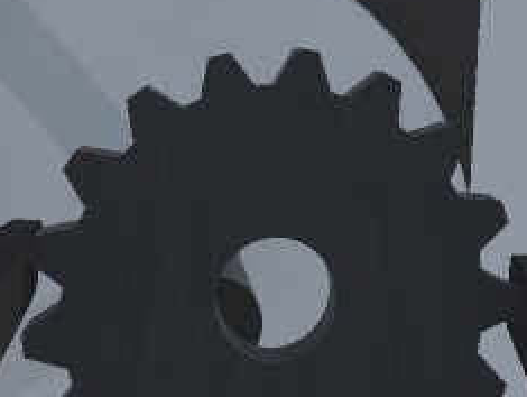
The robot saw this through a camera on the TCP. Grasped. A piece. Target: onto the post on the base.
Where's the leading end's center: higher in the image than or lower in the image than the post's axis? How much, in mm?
Higher, 7.7 mm
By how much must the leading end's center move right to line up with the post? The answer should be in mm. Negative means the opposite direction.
-5.6
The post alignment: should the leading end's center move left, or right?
Left
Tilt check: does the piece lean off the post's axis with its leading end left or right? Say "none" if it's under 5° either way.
none
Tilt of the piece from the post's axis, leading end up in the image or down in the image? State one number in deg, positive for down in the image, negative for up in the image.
-1
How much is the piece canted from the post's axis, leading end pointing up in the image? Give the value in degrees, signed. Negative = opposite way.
+1
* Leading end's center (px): (272, 287)
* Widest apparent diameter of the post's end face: 96 px
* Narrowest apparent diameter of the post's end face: 90 px
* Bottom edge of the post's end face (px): (216, 373)
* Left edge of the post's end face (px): (170, 326)
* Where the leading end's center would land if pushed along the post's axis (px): (260, 262)
